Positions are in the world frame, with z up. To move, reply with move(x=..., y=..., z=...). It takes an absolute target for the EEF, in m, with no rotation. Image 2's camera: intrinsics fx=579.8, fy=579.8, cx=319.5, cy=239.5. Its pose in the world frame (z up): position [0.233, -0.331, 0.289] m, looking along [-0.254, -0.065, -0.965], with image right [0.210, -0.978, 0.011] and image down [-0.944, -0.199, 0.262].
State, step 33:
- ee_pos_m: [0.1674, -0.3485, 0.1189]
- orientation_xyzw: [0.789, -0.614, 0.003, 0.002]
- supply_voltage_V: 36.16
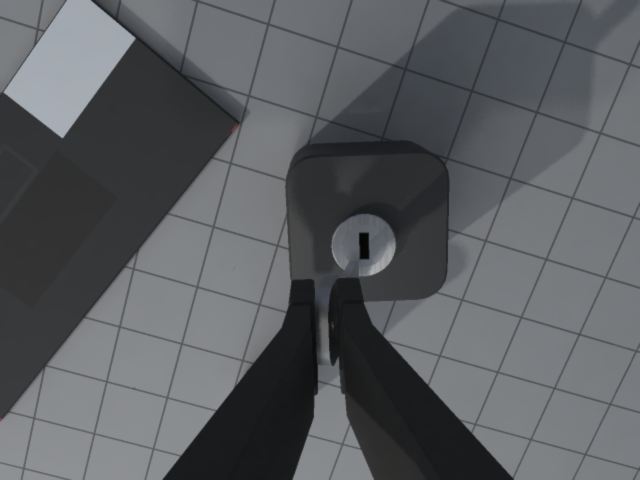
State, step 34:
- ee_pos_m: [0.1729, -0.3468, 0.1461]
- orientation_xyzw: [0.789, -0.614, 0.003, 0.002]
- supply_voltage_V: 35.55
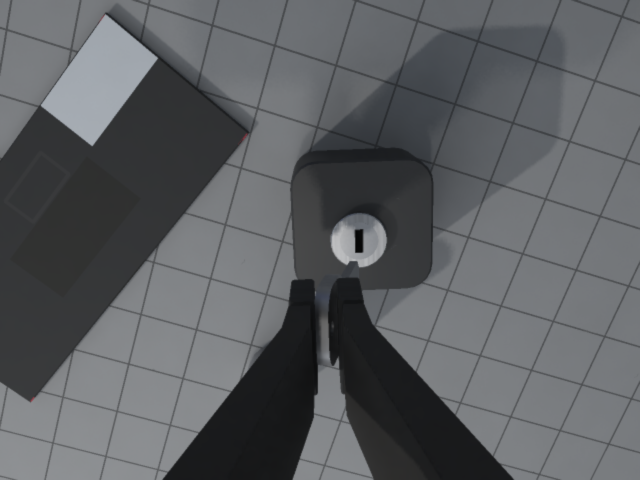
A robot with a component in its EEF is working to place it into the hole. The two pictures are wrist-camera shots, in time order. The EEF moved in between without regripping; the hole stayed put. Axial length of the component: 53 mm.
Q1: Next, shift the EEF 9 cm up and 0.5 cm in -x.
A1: move(x=0.1679, y=-0.3468, z=0.2361)

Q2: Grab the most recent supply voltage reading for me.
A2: 35.55 V

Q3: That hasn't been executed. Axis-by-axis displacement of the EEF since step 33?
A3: [0.0055, 0.0017, 0.0272]

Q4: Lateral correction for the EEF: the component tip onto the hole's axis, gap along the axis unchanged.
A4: move(x=0.1760, y=-0.3496, z=0.1461)
